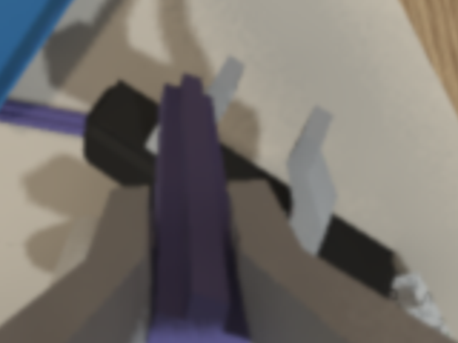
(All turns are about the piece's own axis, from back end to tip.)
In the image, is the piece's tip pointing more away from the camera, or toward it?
away
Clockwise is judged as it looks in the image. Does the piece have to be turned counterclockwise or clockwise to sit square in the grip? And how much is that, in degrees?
counterclockwise, 19 degrees
